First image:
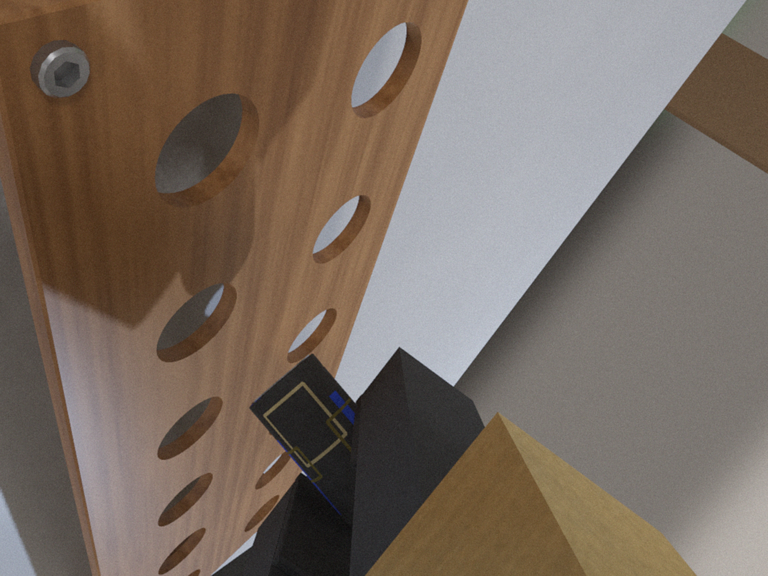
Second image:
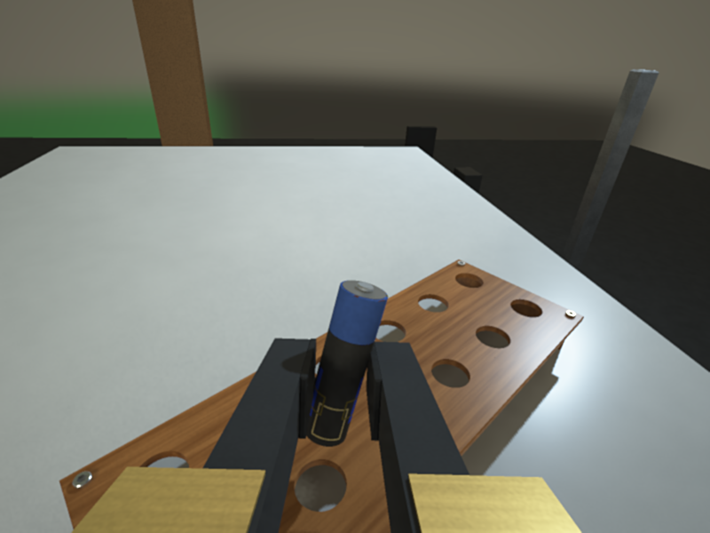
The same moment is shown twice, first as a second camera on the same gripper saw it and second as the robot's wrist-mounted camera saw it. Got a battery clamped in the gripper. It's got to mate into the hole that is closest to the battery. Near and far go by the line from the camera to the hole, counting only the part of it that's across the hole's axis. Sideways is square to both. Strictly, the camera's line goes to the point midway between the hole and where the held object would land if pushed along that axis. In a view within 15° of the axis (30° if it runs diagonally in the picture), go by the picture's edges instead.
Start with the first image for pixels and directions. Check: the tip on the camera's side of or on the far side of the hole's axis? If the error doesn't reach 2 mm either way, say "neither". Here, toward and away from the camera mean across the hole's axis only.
far side

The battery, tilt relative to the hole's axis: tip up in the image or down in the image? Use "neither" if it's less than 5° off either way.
up

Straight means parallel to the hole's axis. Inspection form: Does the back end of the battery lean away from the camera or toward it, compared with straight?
The back end leans 17.0° away from the camera.

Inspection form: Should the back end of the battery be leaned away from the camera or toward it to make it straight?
The back end should be leaned 17.0° toward the camera.
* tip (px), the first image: [280, 378]
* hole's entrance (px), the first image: [198, 323]
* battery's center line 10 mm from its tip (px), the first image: [317, 422]
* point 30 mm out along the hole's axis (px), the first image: [328, 444]
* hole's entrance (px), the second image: [320, 483]
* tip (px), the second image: [324, 430]
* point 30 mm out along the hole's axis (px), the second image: [320, 423]
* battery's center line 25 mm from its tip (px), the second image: [343, 364]
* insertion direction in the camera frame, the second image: [-0.05, 0.86, 0.51]
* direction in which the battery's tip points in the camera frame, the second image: [-0.25, 0.93, 0.28]
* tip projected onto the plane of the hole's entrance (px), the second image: [324, 457]
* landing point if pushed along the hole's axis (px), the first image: [223, 327]
